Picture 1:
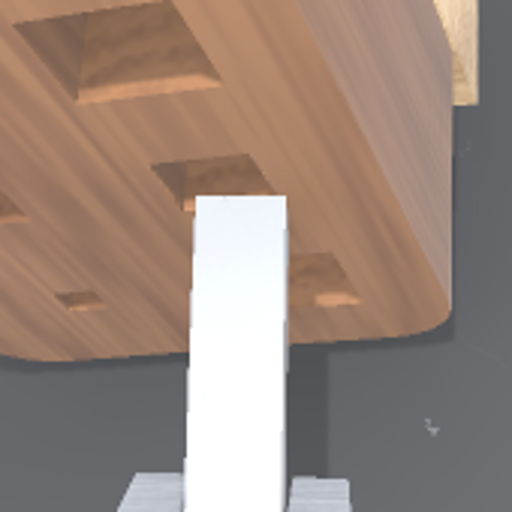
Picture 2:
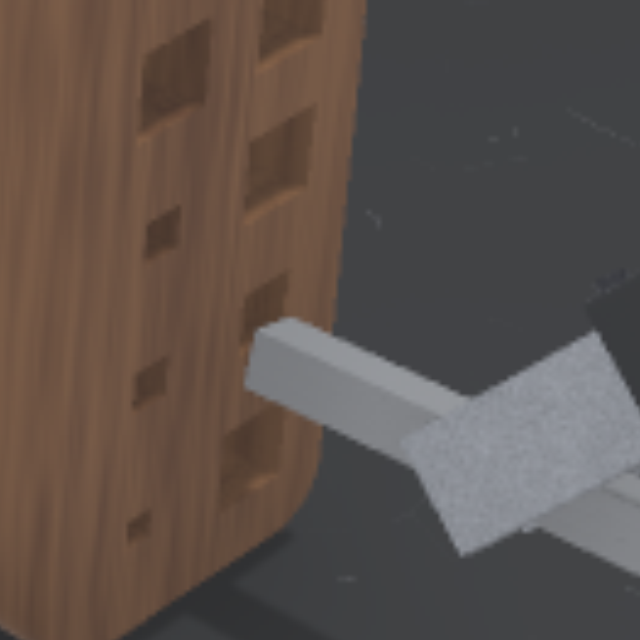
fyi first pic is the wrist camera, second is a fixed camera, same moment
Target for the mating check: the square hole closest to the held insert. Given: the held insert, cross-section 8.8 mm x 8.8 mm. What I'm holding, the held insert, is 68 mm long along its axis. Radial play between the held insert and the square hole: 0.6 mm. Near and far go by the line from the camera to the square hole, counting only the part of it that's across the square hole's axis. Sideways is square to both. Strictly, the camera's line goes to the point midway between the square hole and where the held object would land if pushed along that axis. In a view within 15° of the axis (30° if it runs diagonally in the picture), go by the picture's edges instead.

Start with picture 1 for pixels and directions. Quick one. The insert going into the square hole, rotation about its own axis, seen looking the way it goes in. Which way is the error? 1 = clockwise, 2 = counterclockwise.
1
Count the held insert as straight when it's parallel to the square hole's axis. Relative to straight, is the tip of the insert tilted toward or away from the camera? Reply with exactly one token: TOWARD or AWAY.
AWAY
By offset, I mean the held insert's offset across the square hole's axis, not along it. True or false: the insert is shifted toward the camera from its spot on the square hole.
False
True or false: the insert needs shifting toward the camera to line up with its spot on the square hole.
True
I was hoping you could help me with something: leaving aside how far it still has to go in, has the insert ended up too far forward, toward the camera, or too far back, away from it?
back
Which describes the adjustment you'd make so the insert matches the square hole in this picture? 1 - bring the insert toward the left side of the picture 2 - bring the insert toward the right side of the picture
1
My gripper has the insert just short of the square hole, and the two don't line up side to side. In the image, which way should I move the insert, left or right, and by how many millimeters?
Left, 3.1 mm
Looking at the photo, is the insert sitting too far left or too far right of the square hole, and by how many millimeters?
Too far right, 3.1 mm
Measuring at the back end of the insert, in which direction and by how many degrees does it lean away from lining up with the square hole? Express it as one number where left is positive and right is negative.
-2°
